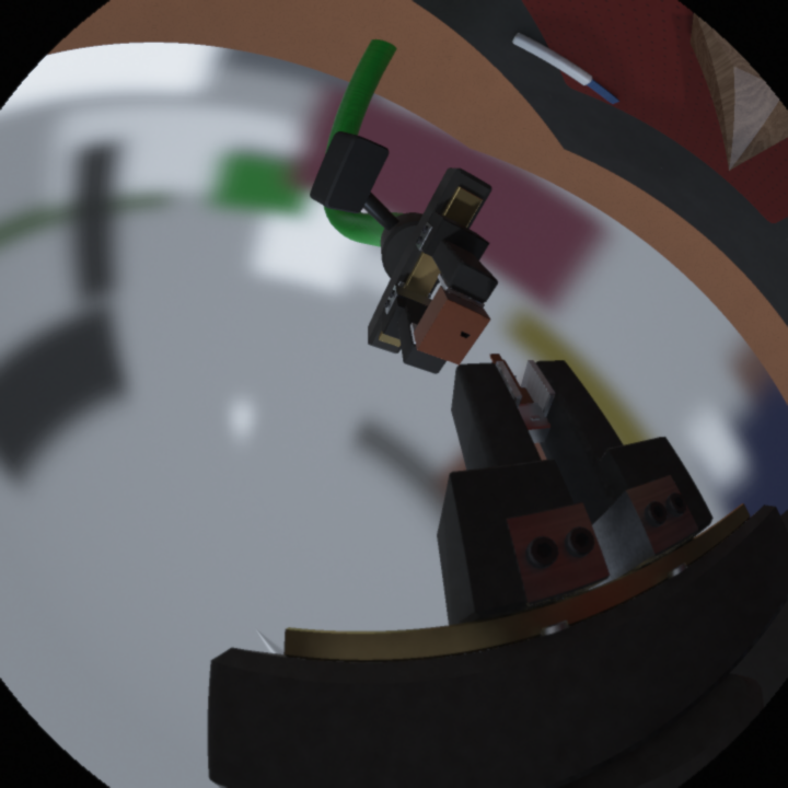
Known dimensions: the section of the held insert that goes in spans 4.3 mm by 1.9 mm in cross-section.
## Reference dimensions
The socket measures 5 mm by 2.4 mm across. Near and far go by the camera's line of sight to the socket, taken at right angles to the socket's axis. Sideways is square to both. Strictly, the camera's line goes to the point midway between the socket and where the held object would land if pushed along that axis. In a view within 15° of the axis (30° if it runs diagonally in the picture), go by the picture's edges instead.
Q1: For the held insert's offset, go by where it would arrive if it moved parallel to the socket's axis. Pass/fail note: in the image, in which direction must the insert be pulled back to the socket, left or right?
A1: Left
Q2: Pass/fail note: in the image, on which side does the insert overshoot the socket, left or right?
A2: Right
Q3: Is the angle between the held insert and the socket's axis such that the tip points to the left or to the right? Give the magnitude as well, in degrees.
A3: left, 1 deg
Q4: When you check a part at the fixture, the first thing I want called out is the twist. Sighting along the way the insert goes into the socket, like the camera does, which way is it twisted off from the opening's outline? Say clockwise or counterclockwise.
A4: counterclockwise
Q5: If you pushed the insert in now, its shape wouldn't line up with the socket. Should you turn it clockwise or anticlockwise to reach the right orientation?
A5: Turn it clockwise.
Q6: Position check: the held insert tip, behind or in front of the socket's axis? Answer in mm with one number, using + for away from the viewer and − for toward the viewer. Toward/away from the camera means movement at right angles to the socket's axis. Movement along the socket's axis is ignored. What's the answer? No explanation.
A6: -2.3
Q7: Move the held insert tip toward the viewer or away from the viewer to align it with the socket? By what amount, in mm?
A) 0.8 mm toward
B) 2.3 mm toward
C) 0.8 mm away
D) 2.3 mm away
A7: D
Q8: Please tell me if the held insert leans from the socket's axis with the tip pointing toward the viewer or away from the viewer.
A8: away
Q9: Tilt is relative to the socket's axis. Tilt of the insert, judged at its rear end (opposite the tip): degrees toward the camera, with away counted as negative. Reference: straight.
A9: 2°
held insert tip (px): (493,355)
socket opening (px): (464,335)
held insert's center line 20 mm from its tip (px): (511,386)
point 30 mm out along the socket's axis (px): (482,375)
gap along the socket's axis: 24.7 mm
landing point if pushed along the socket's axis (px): (477,324)
